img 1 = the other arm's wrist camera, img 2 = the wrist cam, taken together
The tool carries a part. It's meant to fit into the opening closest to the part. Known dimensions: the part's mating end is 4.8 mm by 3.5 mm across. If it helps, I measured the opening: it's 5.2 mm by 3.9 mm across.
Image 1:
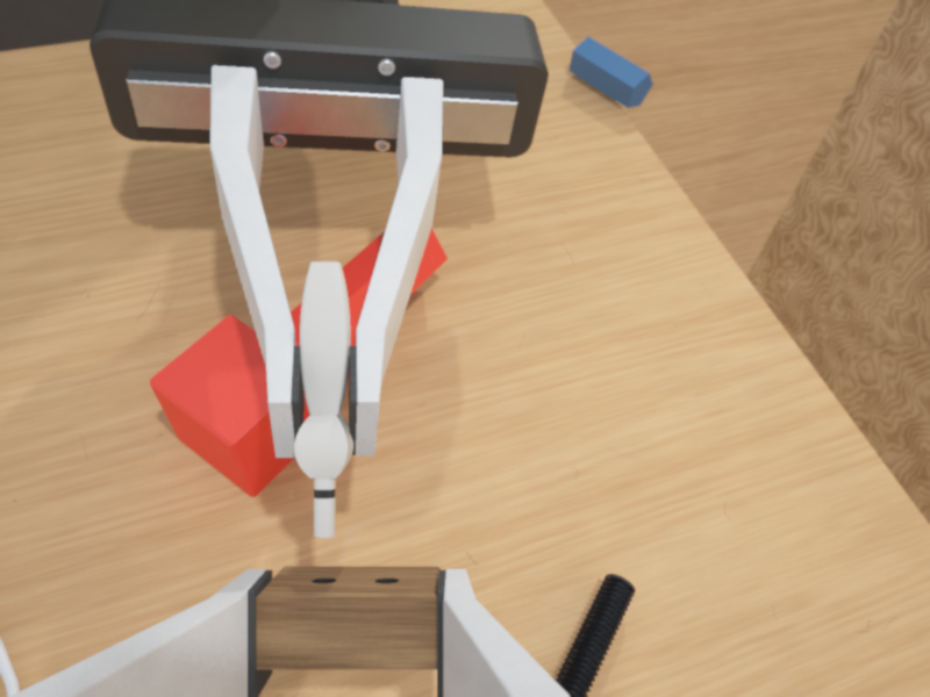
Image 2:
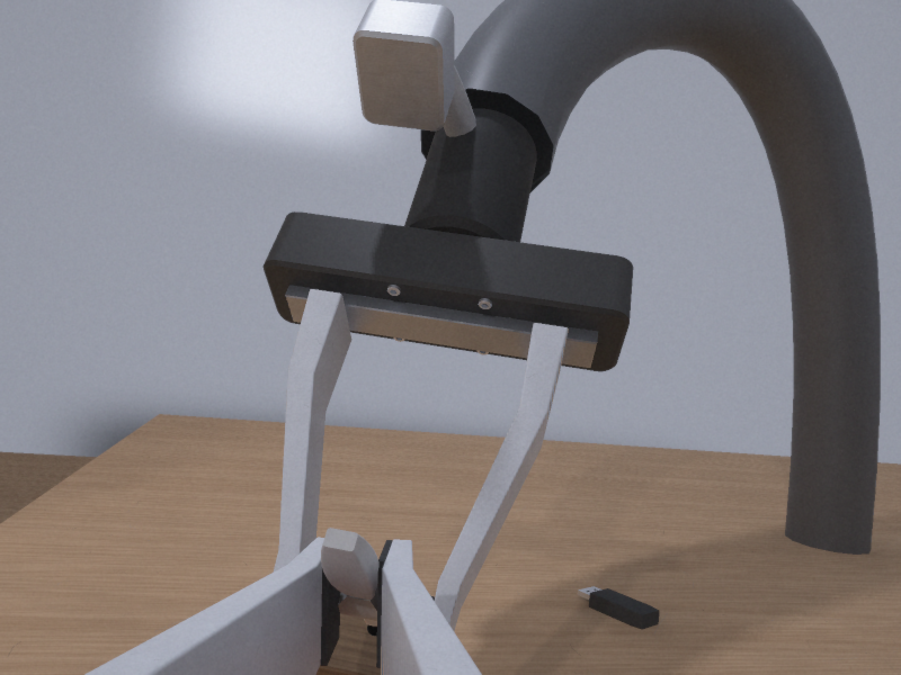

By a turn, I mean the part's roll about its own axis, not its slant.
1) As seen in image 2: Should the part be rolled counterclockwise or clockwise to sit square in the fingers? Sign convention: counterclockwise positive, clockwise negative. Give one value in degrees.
9

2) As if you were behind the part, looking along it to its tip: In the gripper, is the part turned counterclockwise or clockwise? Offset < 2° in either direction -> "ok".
clockwise
